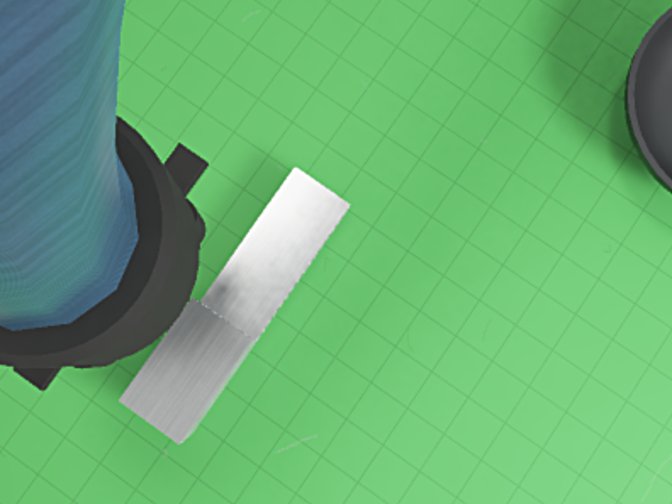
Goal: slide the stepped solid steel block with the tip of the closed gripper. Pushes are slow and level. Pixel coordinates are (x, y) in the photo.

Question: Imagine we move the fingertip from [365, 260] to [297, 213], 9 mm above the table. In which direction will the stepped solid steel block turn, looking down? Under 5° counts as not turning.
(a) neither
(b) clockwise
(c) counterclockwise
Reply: c
